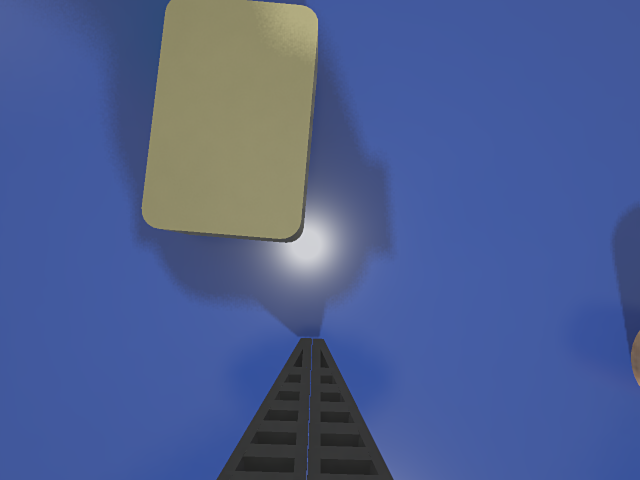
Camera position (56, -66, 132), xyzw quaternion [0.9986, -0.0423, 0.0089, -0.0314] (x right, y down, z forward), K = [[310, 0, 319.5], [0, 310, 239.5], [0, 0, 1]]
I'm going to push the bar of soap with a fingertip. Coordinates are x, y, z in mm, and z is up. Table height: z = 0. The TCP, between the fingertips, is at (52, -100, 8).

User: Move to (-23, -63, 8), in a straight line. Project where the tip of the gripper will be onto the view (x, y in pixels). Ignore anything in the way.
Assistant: (115, 269)

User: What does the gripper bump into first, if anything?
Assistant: Nothing

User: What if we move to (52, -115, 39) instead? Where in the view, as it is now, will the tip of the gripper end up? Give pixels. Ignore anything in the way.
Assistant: (315, 432)

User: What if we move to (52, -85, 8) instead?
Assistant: (308, 310)
